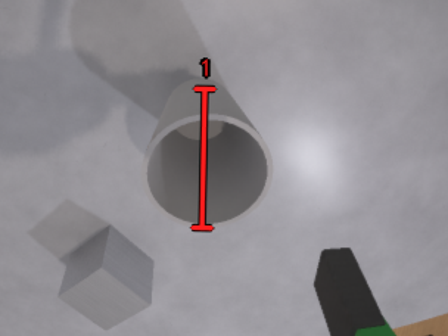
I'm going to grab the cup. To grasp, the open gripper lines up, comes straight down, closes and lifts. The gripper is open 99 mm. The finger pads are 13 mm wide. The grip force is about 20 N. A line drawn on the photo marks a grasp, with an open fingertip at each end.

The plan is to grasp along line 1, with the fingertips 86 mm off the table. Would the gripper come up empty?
No.
